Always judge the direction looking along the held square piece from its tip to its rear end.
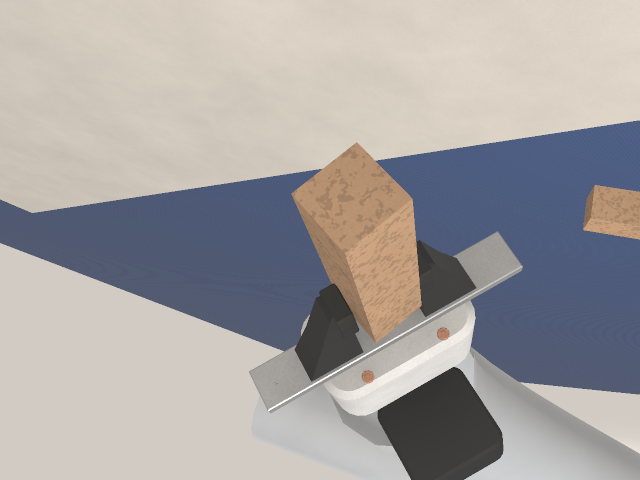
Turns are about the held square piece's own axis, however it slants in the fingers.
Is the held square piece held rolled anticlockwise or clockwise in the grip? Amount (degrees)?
anticlockwise, 10°
